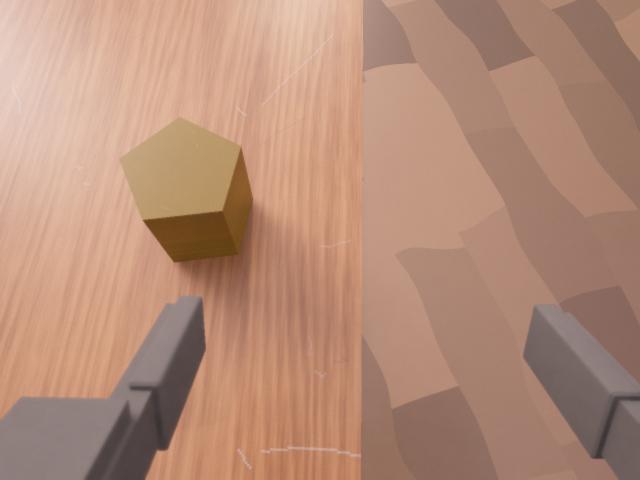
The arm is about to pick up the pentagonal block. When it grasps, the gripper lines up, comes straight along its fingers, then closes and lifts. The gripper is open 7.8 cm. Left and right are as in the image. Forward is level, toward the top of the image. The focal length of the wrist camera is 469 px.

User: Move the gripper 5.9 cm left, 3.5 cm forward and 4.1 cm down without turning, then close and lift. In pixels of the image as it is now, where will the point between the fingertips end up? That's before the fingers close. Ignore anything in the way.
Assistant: [180, 252]

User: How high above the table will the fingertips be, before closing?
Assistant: 2.4 cm

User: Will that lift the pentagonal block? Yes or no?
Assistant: No

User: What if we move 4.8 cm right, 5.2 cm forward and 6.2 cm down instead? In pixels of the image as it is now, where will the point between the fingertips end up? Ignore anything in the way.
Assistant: [460, 236]

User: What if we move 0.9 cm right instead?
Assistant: [404, 327]

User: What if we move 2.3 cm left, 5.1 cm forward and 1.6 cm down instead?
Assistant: [280, 177]
